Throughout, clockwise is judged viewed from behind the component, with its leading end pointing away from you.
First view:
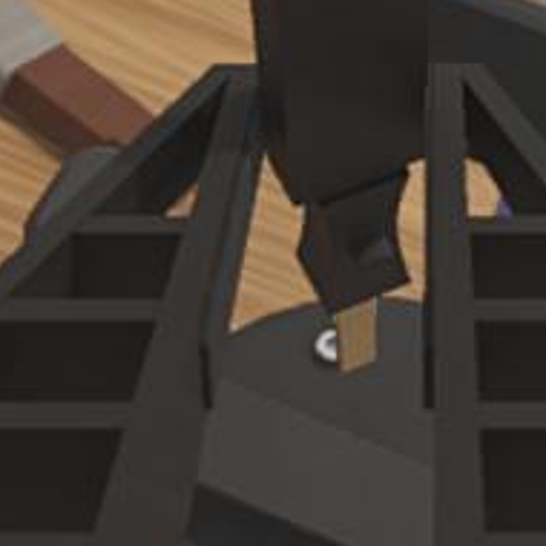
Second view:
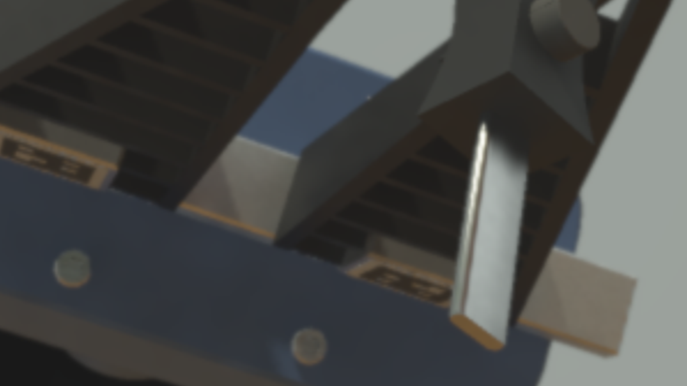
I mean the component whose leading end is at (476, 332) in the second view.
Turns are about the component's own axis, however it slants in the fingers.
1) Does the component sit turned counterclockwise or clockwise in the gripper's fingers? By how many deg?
Counterclockwise, 26 degrees
